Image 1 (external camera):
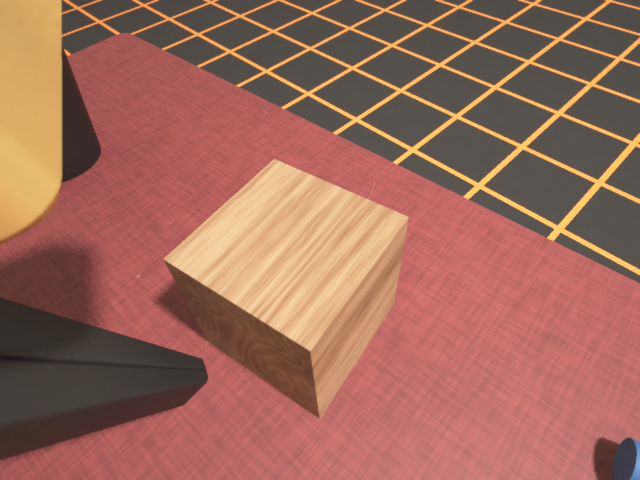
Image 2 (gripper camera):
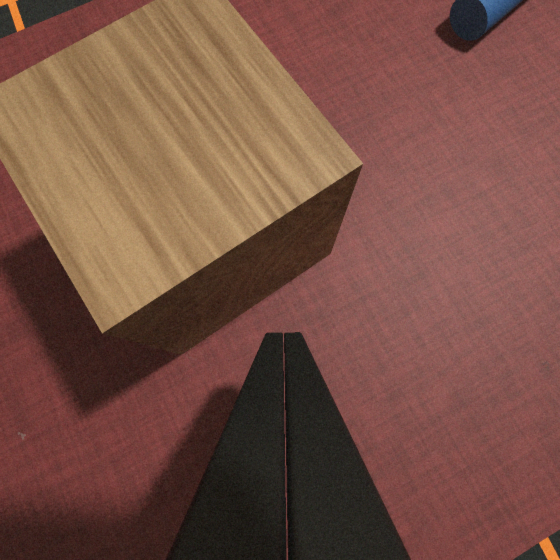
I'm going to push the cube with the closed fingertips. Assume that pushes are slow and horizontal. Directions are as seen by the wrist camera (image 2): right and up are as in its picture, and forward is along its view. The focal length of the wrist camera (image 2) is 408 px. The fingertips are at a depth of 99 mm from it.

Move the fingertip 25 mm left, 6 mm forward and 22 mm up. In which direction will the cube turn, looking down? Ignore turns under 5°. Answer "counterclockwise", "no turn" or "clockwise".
clockwise
